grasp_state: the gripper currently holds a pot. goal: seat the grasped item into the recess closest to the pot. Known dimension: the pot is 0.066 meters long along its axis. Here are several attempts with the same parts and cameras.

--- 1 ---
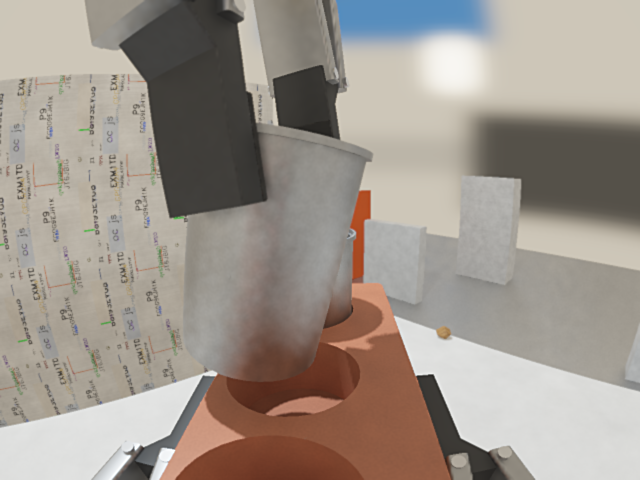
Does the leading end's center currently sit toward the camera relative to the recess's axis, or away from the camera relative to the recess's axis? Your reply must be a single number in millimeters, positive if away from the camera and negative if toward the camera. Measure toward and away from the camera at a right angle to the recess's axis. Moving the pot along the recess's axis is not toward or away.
-1.6
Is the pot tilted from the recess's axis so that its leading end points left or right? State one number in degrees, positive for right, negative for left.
-14
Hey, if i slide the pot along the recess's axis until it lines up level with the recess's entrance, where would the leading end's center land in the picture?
(255, 379)

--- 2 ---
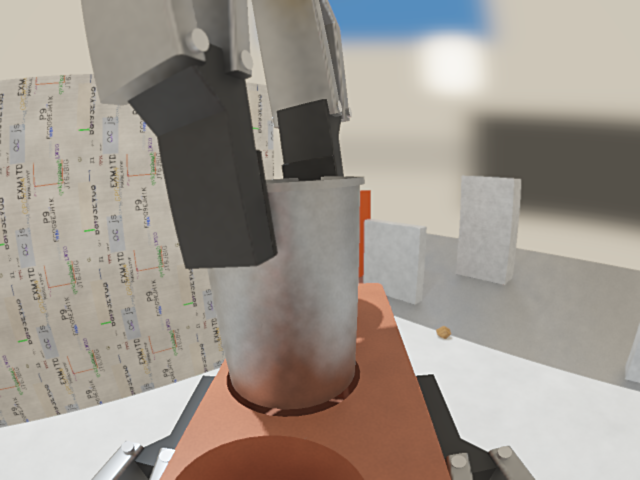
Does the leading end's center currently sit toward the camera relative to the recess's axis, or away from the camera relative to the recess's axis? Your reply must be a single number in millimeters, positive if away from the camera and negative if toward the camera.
0.0
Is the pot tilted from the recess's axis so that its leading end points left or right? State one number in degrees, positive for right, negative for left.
0
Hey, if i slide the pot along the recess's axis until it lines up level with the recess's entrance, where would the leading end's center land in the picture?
(292, 372)

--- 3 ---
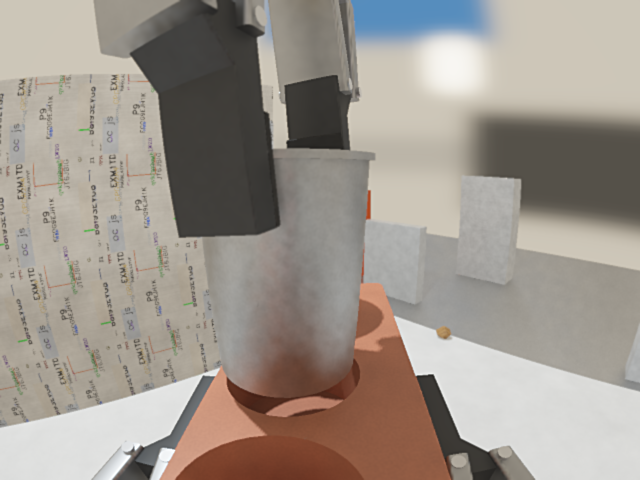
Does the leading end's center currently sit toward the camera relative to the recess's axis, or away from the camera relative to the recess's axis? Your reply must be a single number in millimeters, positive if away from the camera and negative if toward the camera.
-3.5
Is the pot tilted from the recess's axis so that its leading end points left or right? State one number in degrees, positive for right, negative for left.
-3
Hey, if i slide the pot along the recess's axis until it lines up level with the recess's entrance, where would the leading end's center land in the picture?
(289, 378)

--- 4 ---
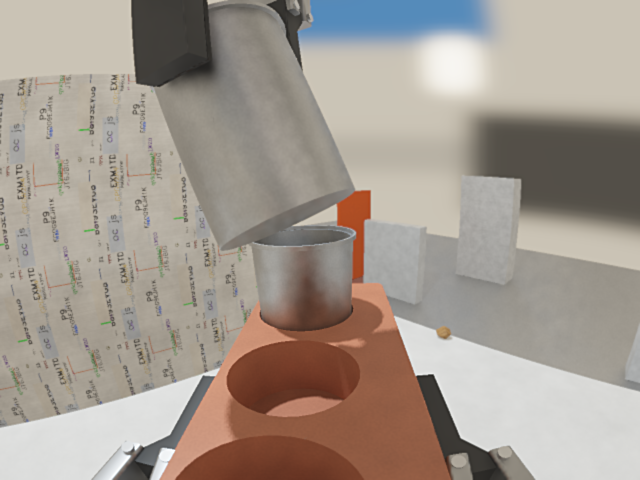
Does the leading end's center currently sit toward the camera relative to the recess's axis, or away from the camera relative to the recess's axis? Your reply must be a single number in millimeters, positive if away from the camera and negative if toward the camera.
-1.4
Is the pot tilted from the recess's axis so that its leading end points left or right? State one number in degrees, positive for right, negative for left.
+20
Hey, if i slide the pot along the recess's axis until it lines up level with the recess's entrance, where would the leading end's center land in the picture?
(299, 374)

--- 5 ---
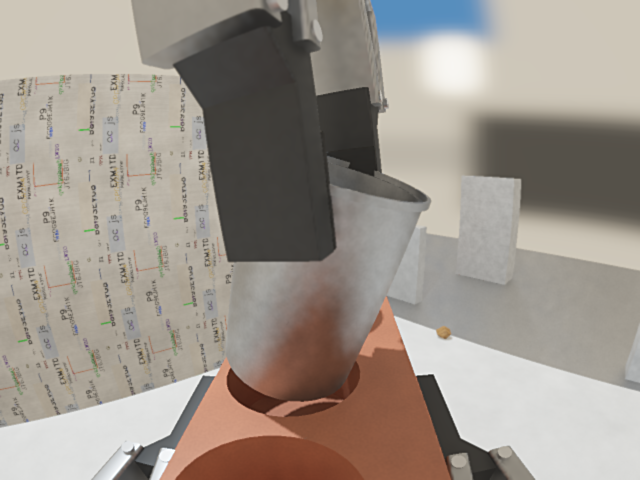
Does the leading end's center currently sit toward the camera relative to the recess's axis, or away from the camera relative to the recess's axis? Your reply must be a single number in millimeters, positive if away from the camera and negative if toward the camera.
+1.3
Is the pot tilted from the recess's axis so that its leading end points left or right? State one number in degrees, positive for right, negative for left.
-16
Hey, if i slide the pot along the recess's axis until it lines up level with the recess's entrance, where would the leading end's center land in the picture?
(290, 370)

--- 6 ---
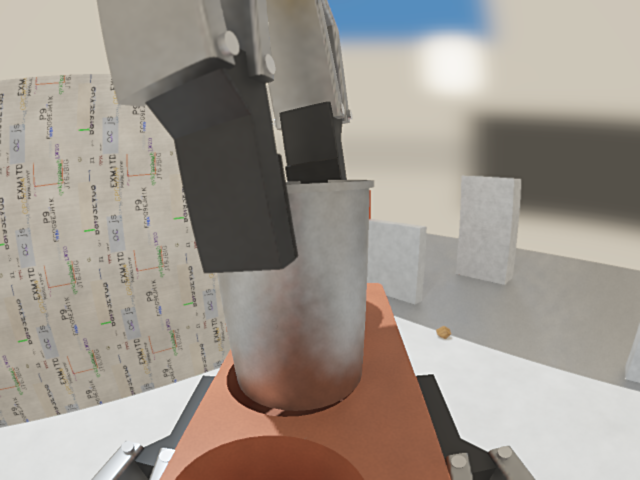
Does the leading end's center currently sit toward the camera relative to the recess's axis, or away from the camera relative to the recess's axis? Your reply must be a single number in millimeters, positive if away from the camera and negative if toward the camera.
-0.3
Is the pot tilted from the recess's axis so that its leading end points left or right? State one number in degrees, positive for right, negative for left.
0
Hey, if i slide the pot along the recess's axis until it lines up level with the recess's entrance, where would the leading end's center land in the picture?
(299, 372)

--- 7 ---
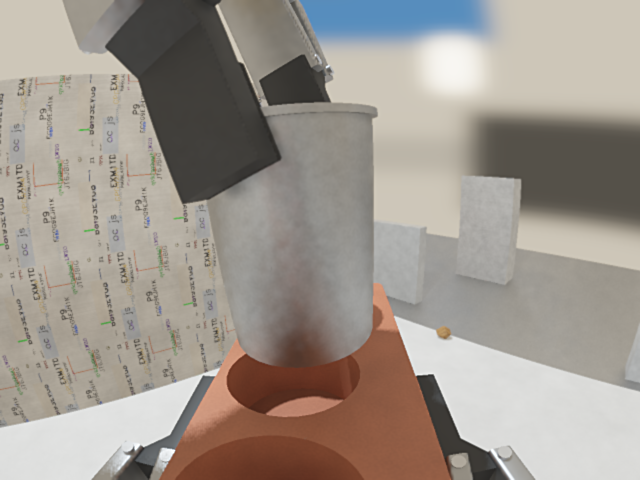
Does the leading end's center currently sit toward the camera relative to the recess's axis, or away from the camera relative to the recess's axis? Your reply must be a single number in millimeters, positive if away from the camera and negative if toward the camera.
-2.2
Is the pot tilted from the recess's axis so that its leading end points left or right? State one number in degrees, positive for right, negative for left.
+2
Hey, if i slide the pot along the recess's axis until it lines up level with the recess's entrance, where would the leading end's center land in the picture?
(307, 374)

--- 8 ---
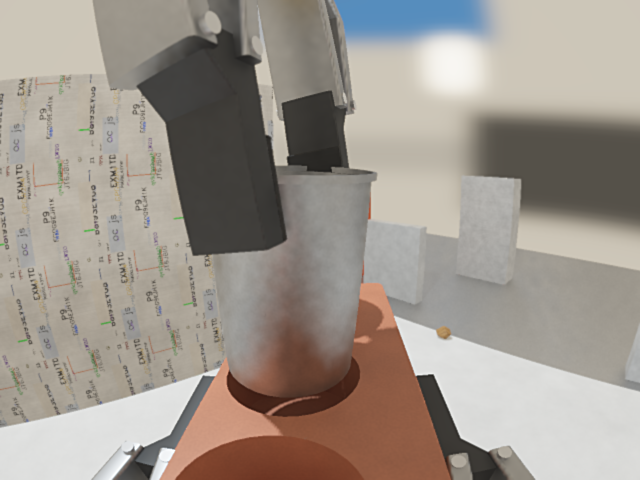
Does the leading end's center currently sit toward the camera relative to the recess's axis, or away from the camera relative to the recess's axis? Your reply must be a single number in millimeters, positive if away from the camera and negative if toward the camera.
+3.2
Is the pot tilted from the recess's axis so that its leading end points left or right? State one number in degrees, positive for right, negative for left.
-4
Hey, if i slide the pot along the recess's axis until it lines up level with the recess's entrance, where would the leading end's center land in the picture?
(290, 367)
